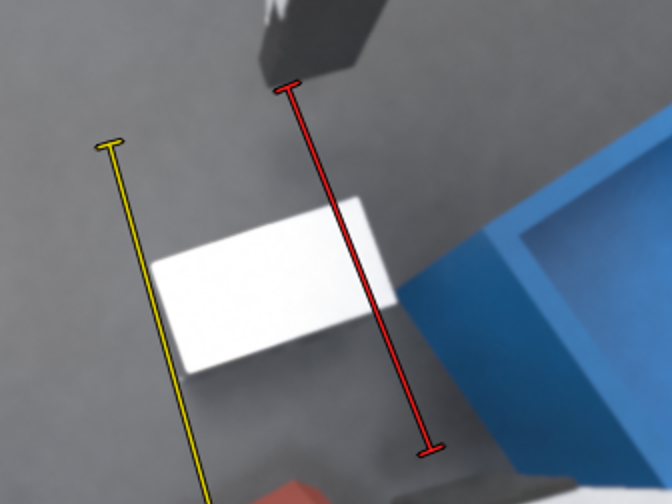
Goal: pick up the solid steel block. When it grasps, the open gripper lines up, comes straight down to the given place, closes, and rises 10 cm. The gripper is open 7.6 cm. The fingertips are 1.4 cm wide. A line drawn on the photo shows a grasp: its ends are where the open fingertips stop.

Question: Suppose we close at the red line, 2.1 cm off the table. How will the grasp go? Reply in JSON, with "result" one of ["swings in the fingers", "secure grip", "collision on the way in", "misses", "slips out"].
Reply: {"result": "secure grip"}
